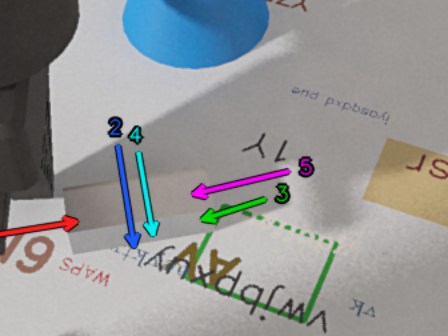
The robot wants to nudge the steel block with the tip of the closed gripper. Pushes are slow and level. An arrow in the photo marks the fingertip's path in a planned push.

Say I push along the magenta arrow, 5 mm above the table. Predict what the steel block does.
It slides along with almost no turn.
